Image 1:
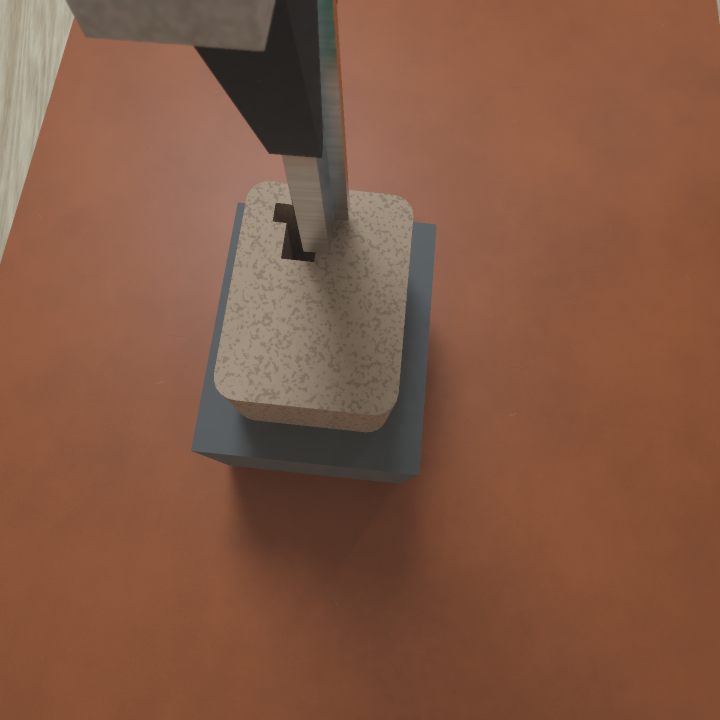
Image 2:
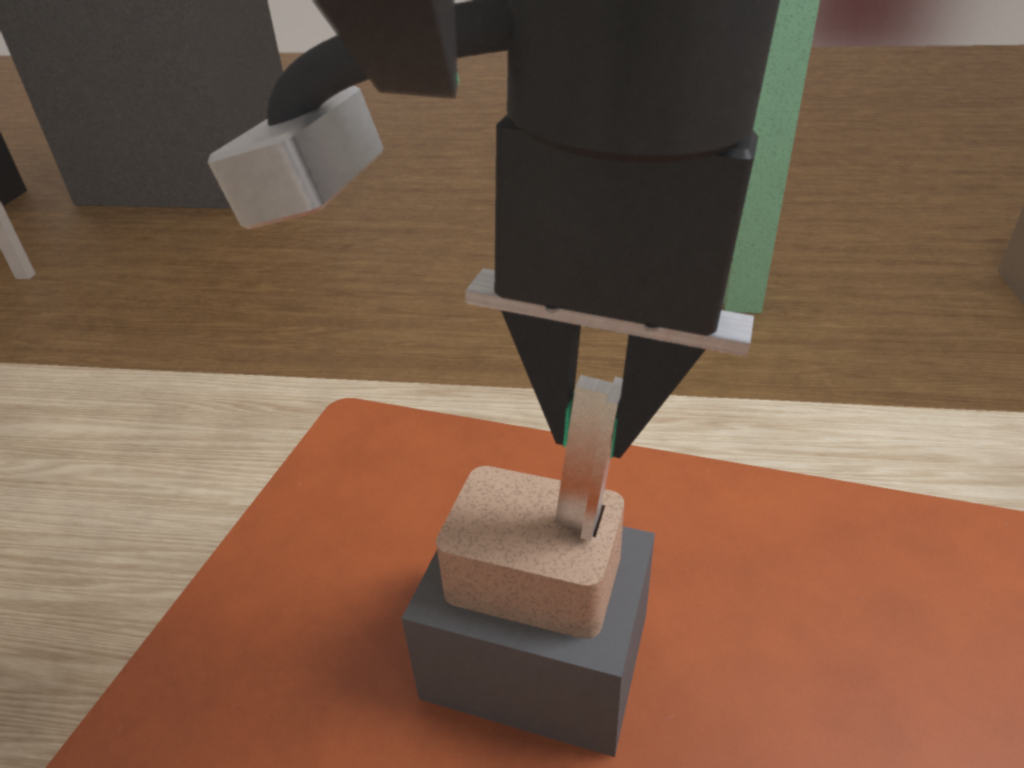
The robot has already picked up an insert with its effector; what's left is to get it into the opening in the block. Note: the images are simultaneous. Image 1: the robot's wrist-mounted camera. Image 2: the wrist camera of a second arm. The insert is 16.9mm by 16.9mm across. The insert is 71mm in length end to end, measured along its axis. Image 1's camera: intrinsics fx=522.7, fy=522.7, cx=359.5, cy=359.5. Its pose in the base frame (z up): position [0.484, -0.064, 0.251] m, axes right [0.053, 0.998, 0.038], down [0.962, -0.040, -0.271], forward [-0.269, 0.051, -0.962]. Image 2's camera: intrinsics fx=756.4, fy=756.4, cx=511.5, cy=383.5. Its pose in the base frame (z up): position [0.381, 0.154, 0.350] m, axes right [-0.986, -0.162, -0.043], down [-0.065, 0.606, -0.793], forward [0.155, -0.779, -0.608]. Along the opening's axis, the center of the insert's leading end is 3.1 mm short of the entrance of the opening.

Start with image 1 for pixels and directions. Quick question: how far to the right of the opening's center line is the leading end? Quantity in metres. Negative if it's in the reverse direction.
0.006

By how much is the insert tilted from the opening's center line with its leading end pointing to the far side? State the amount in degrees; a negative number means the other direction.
-6.6

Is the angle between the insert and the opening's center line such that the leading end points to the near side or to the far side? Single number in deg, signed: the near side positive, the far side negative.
6.6

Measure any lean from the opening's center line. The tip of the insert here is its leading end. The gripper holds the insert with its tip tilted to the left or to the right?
The tip is tilted to the right.

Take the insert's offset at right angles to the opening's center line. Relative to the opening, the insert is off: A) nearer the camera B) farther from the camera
A
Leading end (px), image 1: [320, 229]
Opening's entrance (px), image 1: [301, 232]
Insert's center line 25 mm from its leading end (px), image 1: [311, 172]
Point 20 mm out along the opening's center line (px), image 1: [296, 196]
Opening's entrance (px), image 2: [579, 516]
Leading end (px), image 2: [576, 521]
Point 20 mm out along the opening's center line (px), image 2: [579, 483]
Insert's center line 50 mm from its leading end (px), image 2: [592, 430]
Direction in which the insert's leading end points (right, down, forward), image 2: [-0.08, 0.81, 0.58]
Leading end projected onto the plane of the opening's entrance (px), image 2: [576, 526]
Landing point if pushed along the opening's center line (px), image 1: [320, 234]

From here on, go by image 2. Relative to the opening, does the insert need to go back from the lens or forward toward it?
Back from the lens, 6 mm.
